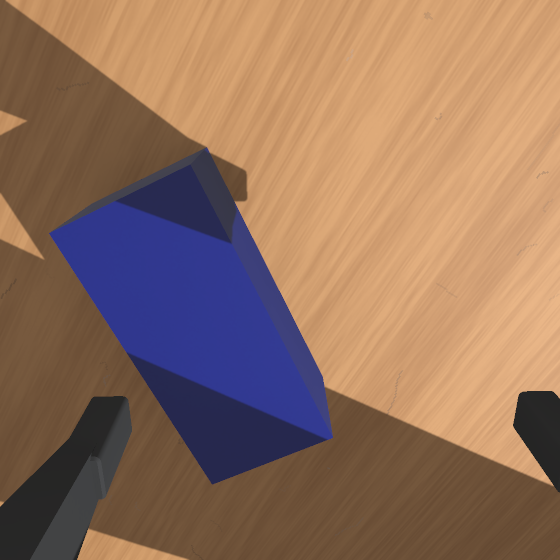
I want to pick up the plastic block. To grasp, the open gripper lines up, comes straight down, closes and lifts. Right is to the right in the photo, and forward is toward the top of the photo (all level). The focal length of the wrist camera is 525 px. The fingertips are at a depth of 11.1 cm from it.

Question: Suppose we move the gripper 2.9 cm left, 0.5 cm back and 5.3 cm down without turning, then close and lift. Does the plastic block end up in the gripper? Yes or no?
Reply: Yes

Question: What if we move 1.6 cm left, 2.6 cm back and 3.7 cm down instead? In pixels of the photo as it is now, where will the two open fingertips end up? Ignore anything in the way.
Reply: (118, 415) and (394, 411)

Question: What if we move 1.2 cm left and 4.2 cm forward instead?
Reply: (41, 217) and (487, 213)

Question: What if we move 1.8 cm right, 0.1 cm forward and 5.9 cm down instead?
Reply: (234, 298) and (492, 295)

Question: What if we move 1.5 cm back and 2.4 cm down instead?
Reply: (159, 408) and (466, 404)
